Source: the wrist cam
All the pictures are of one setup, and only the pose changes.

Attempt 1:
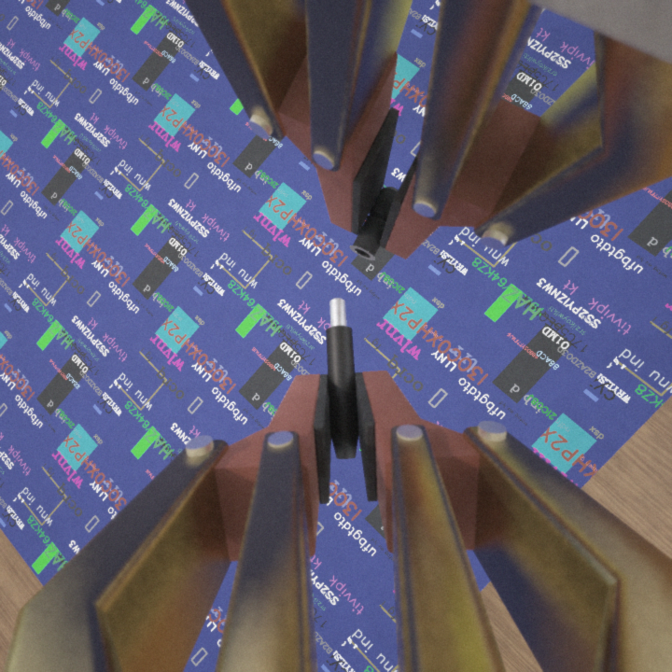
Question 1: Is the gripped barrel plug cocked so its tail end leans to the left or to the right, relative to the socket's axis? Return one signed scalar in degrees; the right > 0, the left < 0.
28
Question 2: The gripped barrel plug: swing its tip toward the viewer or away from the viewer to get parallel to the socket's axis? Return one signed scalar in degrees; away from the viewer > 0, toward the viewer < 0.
-21
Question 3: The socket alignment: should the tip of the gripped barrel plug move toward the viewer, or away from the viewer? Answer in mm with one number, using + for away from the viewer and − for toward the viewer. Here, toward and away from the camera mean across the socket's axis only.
2.1

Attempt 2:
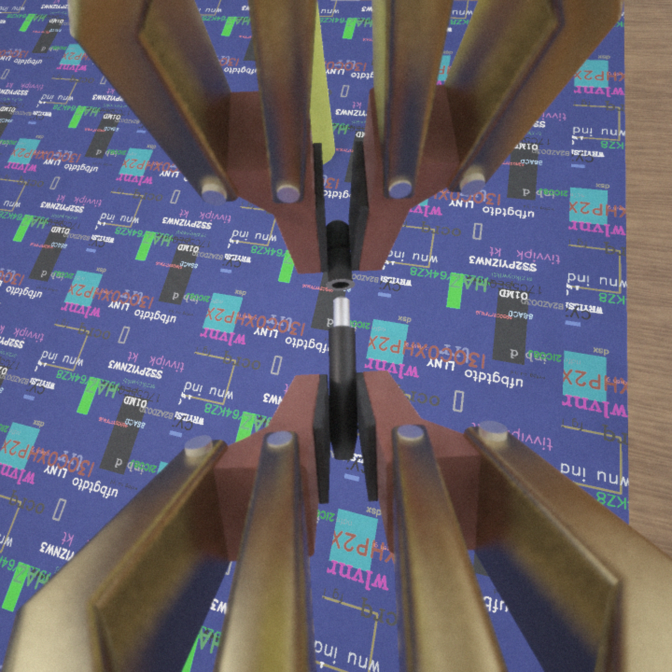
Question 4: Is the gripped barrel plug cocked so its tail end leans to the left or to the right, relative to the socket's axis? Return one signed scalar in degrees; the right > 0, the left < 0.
-2
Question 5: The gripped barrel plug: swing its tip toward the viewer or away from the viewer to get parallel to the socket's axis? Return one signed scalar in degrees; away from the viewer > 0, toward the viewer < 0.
0
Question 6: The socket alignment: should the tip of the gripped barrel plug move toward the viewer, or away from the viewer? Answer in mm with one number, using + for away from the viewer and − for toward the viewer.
1.3

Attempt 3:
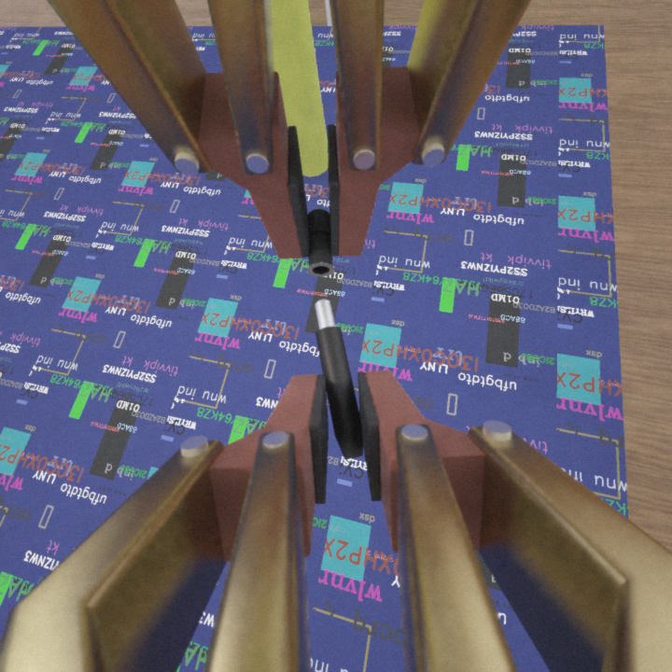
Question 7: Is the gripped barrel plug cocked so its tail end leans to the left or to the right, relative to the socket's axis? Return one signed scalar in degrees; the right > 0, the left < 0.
9
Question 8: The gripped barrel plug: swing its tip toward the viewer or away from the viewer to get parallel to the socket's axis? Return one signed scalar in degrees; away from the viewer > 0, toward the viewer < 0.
0
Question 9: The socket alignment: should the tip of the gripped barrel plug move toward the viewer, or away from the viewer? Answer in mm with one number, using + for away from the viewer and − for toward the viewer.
-0.1

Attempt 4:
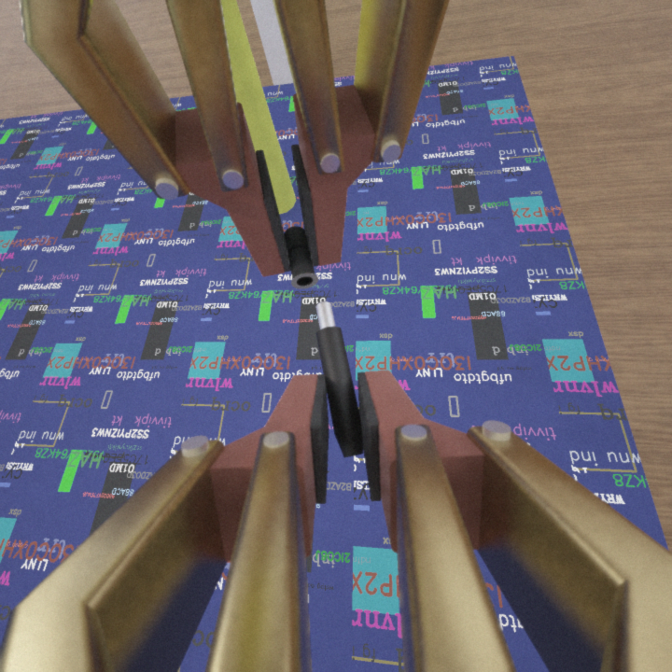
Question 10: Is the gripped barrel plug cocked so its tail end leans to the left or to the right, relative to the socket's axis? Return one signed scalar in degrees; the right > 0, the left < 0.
-1
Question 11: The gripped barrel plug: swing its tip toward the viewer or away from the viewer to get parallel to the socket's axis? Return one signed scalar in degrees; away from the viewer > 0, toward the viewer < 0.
1
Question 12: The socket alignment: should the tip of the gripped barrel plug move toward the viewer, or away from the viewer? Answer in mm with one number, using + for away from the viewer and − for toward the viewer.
0.1

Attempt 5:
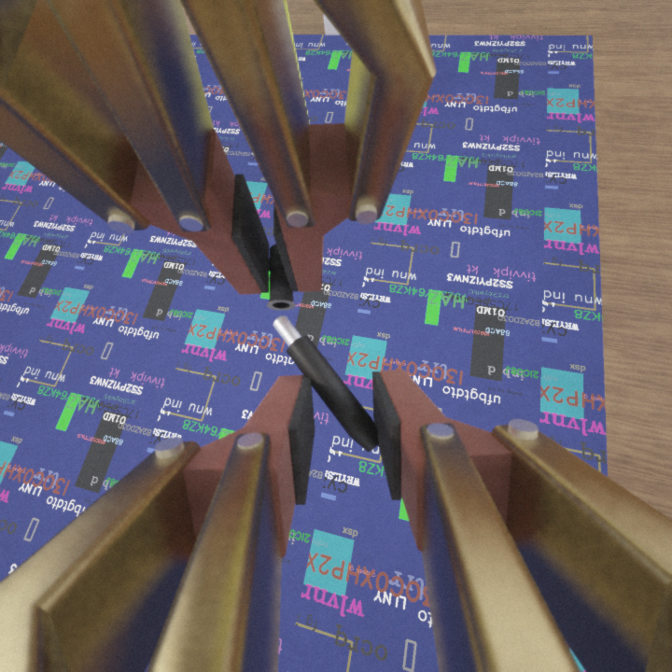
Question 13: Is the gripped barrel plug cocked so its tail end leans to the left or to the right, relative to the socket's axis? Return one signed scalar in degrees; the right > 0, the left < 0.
34
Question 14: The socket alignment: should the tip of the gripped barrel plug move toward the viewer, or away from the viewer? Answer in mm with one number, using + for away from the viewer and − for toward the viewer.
3.9

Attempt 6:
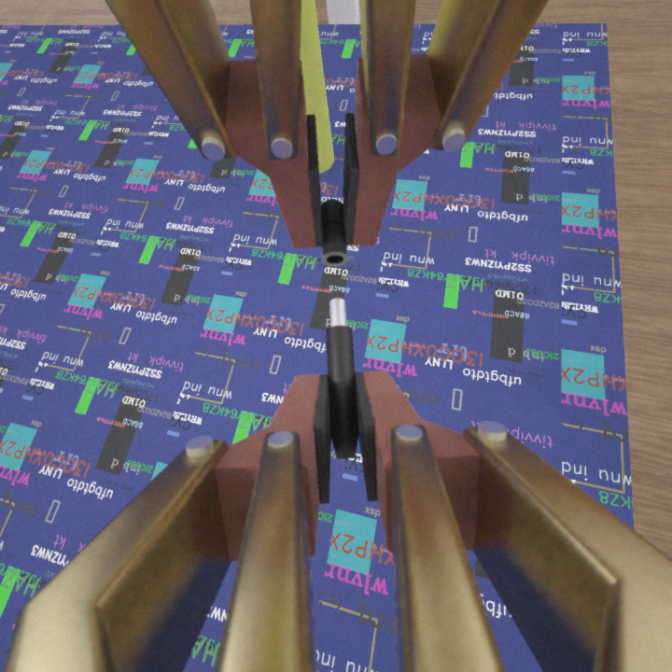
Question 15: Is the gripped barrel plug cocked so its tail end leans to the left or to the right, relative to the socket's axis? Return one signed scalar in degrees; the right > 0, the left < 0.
0
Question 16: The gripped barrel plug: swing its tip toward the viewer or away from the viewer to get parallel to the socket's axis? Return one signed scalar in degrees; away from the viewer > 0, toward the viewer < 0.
0
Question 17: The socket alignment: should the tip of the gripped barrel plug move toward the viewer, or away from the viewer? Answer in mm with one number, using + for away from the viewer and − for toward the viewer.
0.0

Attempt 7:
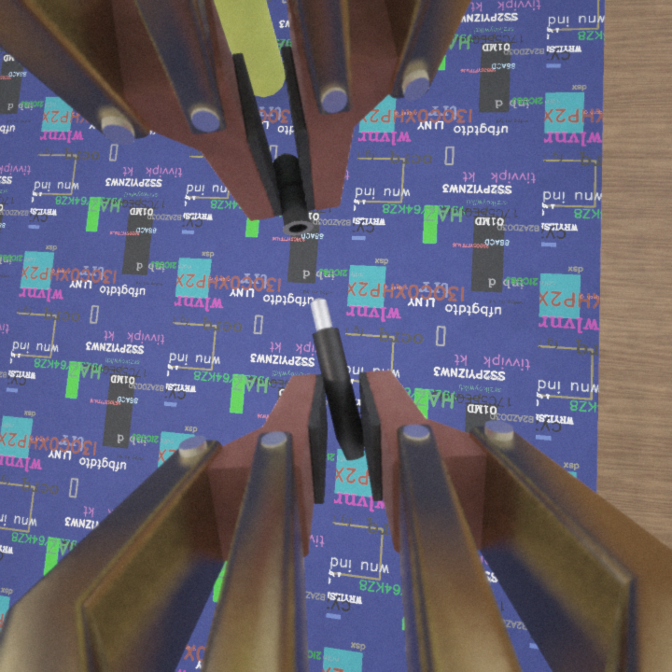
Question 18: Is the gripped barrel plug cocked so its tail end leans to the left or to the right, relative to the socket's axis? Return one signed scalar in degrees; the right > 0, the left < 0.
3
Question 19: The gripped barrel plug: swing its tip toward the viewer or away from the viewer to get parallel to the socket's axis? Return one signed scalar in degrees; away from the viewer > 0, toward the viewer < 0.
-5
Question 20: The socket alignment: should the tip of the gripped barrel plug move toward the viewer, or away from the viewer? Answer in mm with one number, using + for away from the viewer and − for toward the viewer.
-3.2

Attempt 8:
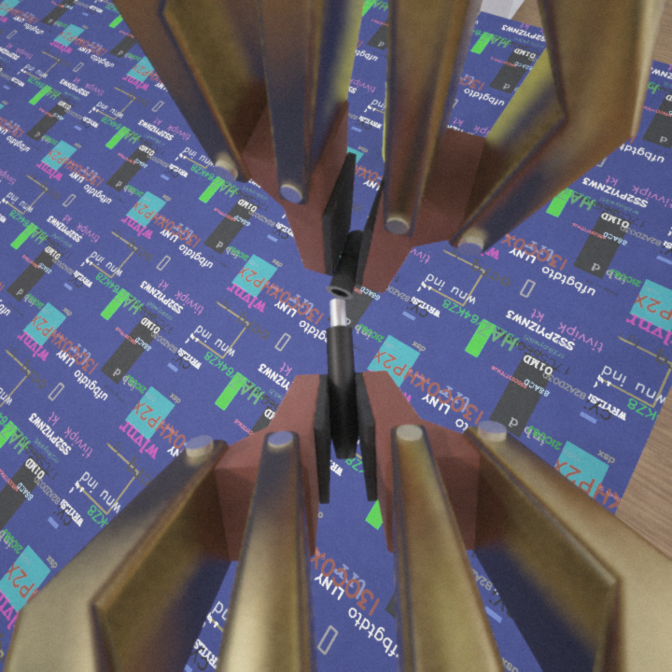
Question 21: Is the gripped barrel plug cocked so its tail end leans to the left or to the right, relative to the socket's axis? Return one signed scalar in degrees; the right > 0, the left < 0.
21
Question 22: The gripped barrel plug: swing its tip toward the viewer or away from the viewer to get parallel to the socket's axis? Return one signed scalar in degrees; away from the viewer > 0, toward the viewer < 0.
-7
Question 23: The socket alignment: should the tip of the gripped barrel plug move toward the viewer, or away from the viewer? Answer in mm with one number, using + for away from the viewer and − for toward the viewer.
0.2
